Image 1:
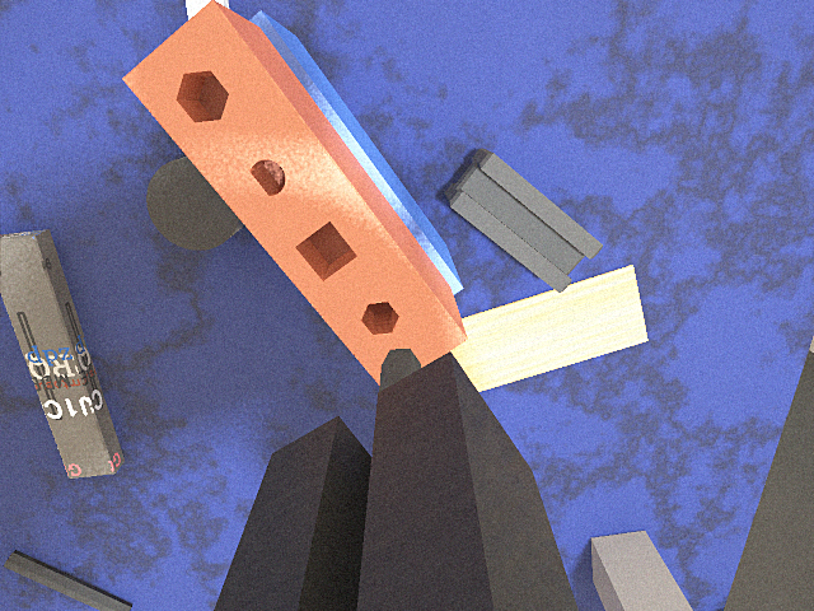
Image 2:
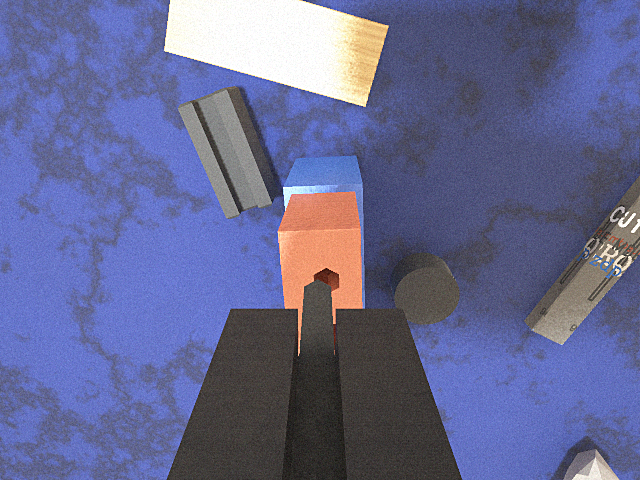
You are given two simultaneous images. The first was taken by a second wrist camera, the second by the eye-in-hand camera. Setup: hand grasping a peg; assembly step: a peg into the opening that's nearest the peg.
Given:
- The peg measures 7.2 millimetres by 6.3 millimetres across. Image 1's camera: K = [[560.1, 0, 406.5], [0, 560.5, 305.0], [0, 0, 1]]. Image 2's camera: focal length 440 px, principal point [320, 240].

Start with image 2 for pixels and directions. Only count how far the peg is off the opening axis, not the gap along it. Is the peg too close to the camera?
Yes.
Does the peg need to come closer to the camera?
No.
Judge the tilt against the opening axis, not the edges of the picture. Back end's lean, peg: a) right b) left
a
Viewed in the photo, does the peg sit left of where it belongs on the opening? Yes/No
Yes
